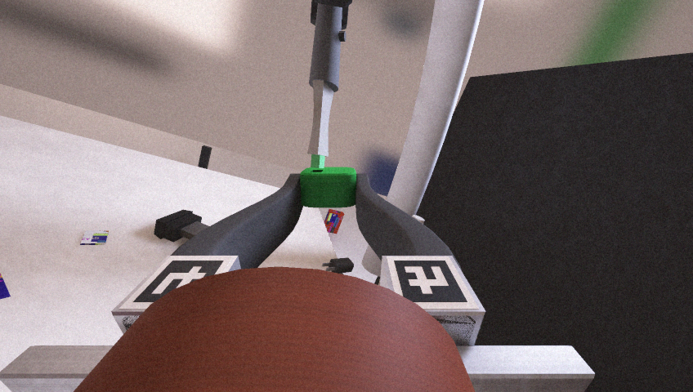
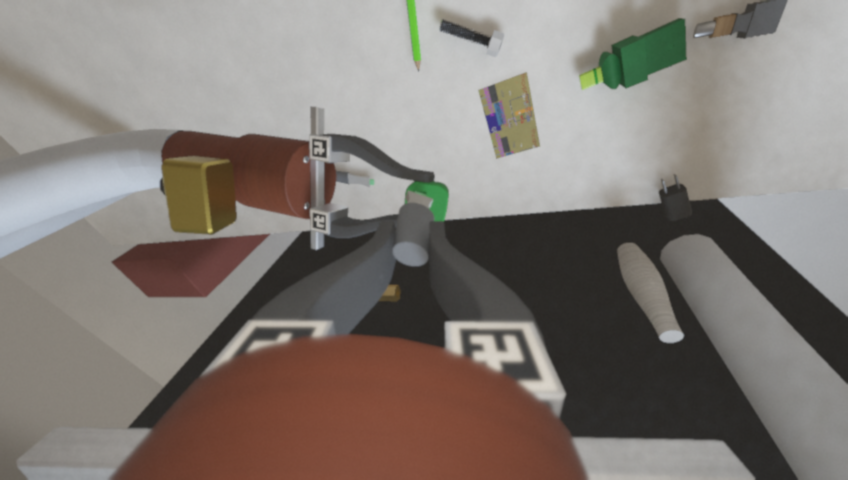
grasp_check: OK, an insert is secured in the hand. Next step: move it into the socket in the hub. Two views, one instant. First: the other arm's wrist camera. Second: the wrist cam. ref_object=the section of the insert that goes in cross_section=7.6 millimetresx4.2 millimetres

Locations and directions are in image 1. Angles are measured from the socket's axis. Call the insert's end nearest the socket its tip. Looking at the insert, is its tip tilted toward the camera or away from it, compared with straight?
toward

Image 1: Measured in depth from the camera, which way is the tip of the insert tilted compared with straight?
Toward the camera

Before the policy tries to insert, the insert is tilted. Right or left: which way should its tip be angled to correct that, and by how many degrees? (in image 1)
Right, 6 degrees
